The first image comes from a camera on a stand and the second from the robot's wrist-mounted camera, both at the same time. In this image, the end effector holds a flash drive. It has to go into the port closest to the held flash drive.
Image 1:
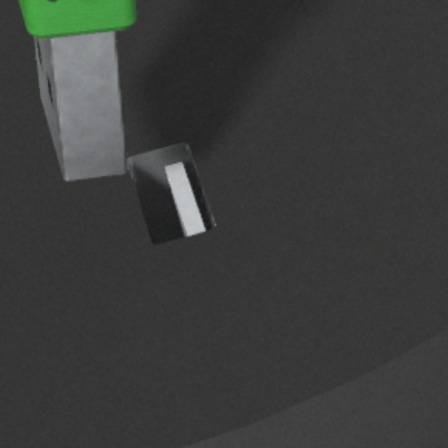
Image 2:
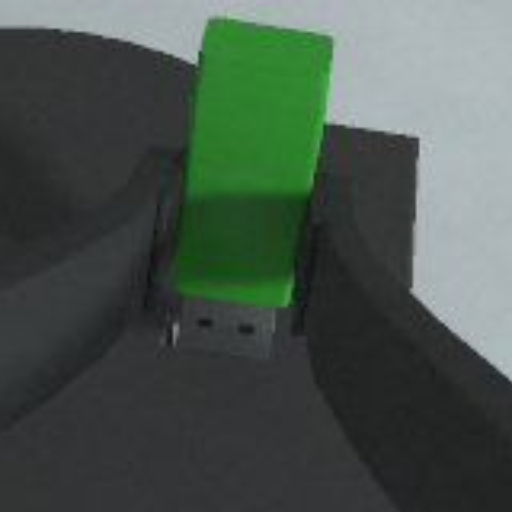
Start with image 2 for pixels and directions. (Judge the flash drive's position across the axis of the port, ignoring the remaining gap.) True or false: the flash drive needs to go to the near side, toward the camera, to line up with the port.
False
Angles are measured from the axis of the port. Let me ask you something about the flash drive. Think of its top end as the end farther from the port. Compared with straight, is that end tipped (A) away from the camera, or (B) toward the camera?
A
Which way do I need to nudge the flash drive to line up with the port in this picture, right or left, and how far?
Left, 2 mm
